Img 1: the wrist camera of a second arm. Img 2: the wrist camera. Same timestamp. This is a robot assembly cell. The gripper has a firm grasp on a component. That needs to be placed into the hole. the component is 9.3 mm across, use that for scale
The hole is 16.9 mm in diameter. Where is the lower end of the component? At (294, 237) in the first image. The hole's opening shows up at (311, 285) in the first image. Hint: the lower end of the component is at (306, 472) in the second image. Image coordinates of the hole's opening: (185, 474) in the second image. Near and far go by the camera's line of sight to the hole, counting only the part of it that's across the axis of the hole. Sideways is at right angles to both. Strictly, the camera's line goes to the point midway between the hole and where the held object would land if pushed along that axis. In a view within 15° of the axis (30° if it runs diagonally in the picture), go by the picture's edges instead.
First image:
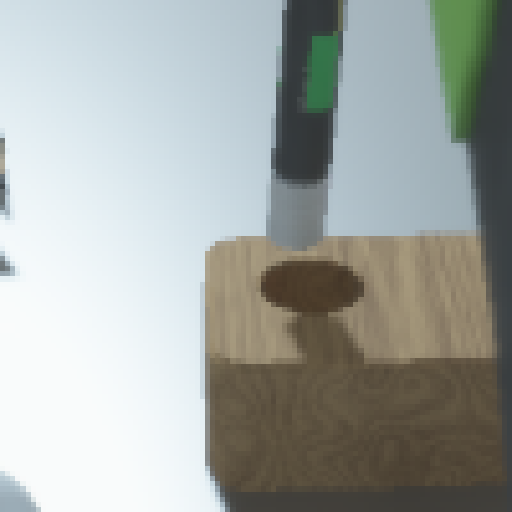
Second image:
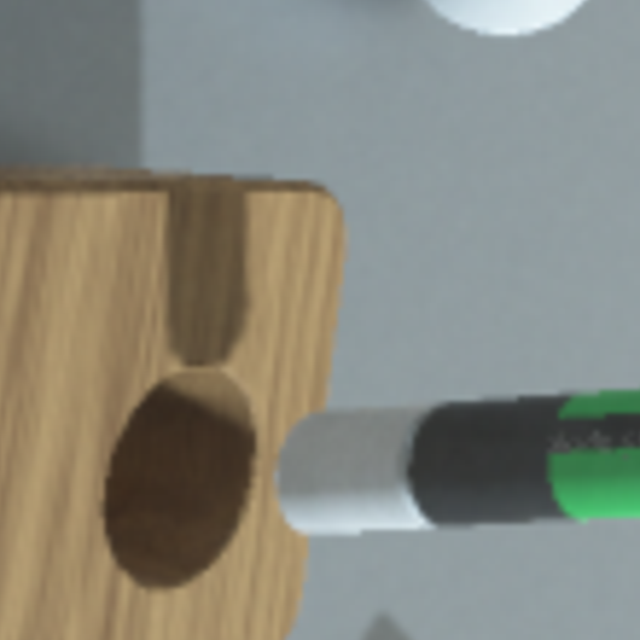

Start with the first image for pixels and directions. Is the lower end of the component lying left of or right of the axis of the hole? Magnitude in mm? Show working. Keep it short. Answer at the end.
Leading end at (294, 237), hole at (311, 285)
Gap along the axis ≈ 9.6 mm
Pushed straight in, it lands at (292, 288)
Its miss has a component of 18.9 px left
Scale that way ≈ 6.18 px/mm
Offset = 18.9 / 6.18 = 3.1 mm
Answer: 3.1 mm left

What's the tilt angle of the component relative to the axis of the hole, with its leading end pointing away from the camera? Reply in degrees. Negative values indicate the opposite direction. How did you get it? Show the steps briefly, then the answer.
If it were straight, the component would be seen about 60° from end-on
It's seen about 52° from end-on
Its back end leans 60 - 52 = 8° closer to the camera, so its leading end points farther from the camera
Answer: 8

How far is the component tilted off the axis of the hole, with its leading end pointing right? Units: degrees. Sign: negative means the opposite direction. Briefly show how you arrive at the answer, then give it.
Leading end at (294, 237)
30 mm back along its center line: (308, 80)
If it were straight, that would be at (300, 66)
The difference has a component of 8.8 px right
At about 6.6 px/mm, that's 8.8 / 6.6 = 1.3 mm
Its back end leans asin(1.3 / 30) = 2° that way, so its leading end points left
Answer: -2

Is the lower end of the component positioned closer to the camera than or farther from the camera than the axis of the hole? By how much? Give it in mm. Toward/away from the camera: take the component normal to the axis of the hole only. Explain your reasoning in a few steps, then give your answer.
The first image: leading end at (294, 237), hole at (311, 285)
The second image: leading end at (306, 472), hole at (185, 474)
Let g be the gap along the axis, d the offset away from the first image's camera, and s the offset to the right in the first image
s ≈ -3.1 mm
In the first image it looks 7.6 mm out along the axis: 0.85 g + 0.52 d = 7.6
In the second image it looks -1.3 mm across the axis (down is positive): 1.0 d + 0.08 s = -1.3
Solving: g = 9.6 mm, d = -1.1 mm
Answer: 1.1 mm closer
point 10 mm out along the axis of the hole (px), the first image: (314, 232)
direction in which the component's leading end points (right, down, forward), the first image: [-0.02, 0.88, 0.48]
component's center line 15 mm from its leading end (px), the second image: (455, 463)
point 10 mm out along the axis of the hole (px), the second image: (282, 487)
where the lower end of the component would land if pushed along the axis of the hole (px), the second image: (213, 461)
